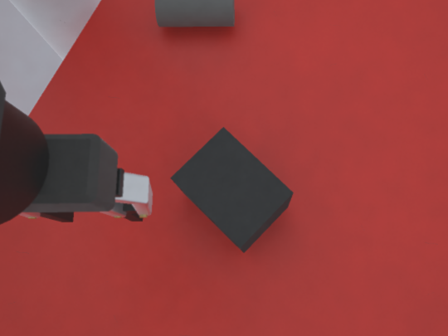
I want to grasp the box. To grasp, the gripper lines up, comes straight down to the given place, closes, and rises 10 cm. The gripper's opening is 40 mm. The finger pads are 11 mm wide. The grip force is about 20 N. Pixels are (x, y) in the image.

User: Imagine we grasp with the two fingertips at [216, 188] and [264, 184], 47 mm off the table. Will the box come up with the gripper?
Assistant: No.
